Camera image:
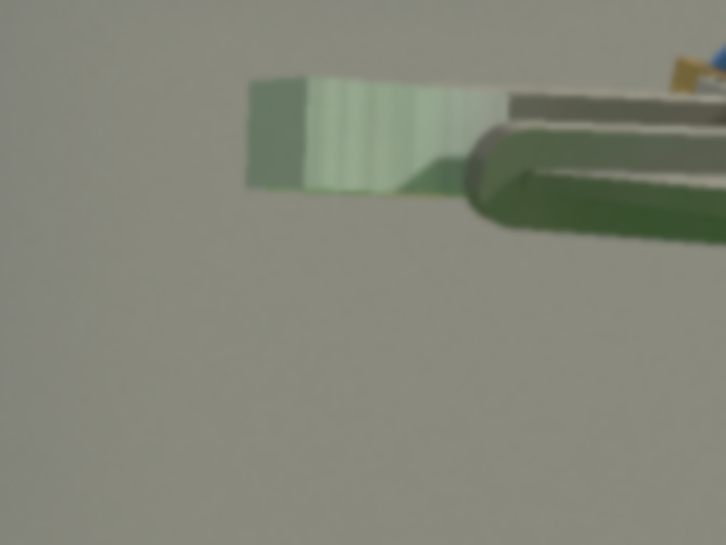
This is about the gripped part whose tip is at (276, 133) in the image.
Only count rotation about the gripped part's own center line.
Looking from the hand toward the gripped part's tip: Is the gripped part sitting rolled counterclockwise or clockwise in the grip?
clockwise

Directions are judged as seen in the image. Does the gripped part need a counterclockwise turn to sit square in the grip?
no
